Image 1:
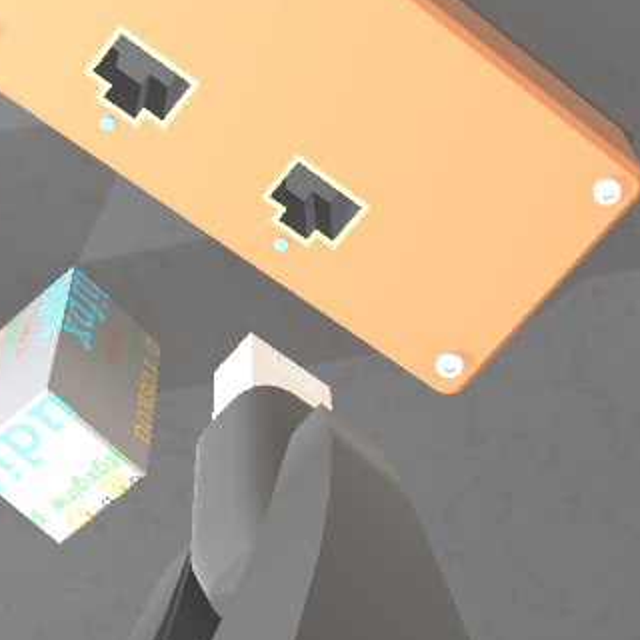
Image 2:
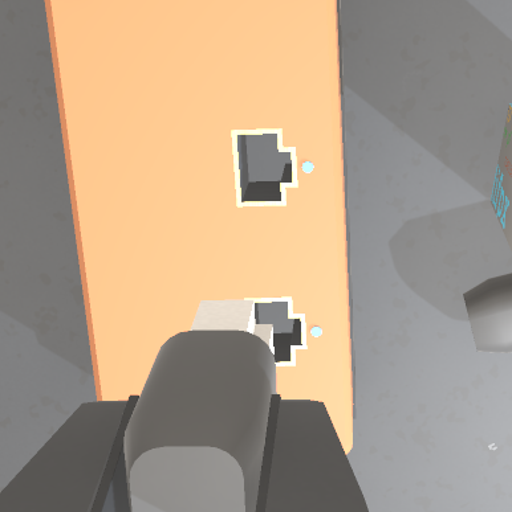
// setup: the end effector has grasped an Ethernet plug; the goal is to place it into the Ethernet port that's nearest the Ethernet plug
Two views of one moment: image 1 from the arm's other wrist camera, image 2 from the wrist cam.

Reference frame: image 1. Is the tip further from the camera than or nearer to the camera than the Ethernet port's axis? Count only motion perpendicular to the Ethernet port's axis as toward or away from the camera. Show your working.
Image 1: tip at (272,379), Ethernet port at (315,201)
Image 2: tip at (230,342), Ethernet port at (259,168)
Let g be the gap along the axis, d the offset away from image 1's camera, and s the offset to the right in image 1
s ≈ -6.6 mm
In image 1 it looks 20.0 mm out along the axis: 0.39 g + 0.92 d + 0.03 s = 20.0
In image 2 it looks 22.0 mm out along the axis: 0.24 g - 0.86 d - 0.45 s = 22.0
Solving: g = 62.7 mm, d = -4.6 mm
So: Nearer

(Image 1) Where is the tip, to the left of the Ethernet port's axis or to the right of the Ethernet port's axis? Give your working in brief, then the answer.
Tip at (272,379), Ethernet port at (315,201)
Gap along the axis ≈ 62.7 mm
Pushed straight in, it lands at (270,175)
Its miss has a component of 44.7 px to the left
Scale that way ≈ 6.78 px/mm
Offset = 44.7 / 6.78 = 6.6 mm
So: Left

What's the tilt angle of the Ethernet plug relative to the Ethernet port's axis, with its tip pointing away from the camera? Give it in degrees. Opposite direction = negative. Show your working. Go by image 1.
Tip at (272,379)
20 mm back along its center line: (275,473)
If it were straight, that would be at (274,470)
The difference has a component of 3.0 px further from the camera
At about 8.1 px/mm, that's 3.0 / 8.1 = 0.4 mm
Its back end leans asin(0.4 / 20) = 1° that way, so its tip points nearer to the camera
So: -1

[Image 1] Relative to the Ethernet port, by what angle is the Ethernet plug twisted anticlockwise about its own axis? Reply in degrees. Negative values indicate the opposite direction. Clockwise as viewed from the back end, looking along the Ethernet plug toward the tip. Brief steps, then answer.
Across its tip, its midline runs from (232,351) to (311,405)
Matched to the Ethernet port, that would run from (232,352) to (312,404)
So it's rolled about 2° clockwise
So: -2
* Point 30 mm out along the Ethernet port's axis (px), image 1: (322,288)
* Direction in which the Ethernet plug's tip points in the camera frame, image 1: [-0.12, -0.49, 0.87]
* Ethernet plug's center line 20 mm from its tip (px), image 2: (213,407)
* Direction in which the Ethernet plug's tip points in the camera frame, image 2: [-0.04, -0.35, 0.94]
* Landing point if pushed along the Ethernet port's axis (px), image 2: (266,211)
